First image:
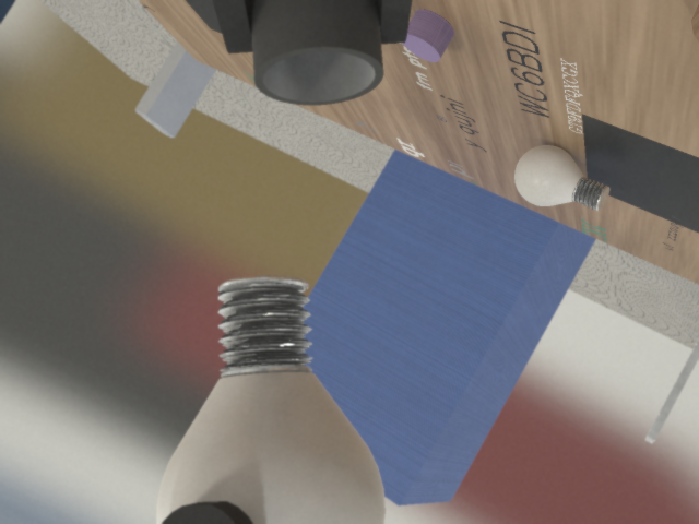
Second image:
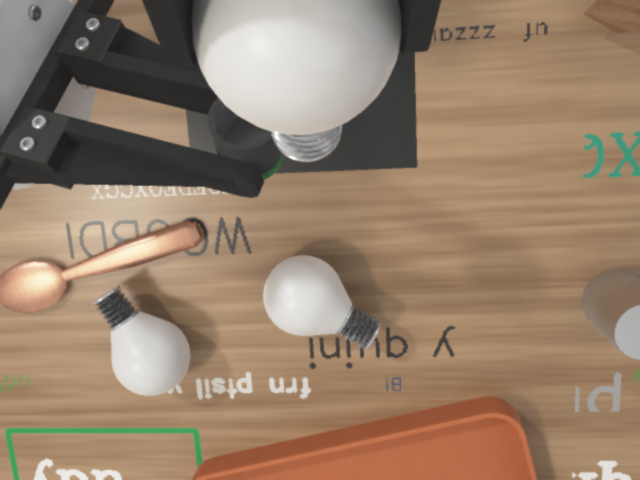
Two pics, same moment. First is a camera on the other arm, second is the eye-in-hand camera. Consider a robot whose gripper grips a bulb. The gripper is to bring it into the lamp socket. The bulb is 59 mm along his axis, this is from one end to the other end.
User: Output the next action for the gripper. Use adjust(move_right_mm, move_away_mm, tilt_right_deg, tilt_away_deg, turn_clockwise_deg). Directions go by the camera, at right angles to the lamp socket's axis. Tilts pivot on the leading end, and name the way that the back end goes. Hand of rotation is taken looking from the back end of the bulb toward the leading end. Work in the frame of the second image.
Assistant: adjust(-15.9, 23.1, 1, 0, 0)
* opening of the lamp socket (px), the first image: (319, 78)
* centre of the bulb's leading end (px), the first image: (263, 284)
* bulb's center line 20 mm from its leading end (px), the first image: (267, 394)
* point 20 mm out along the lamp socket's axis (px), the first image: (327, 198)
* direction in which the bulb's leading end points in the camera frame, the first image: [-0.06, -0.97, 0.22]
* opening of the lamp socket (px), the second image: (243, 117)
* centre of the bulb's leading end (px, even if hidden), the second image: (307, 132)
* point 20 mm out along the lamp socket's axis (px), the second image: (234, 78)
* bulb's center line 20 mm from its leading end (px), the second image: (302, 86)
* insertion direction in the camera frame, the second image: [0.01, 0.34, 0.94]
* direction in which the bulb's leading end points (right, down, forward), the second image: [0.03, 0.34, 0.94]
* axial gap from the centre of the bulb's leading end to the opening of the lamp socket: 28.1 mm
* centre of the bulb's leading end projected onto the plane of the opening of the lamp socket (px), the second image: (309, 181)
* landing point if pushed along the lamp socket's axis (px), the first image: (256, 140)
